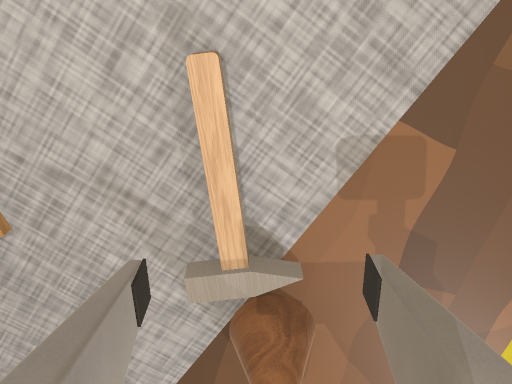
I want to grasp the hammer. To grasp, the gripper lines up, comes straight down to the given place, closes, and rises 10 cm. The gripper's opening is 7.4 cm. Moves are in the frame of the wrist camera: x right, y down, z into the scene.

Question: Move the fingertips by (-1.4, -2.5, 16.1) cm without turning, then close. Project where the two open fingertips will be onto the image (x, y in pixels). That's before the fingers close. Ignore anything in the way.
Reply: (185, 198) and (287, 196)

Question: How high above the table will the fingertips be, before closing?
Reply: 1.0 cm

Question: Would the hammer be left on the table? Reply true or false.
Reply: false
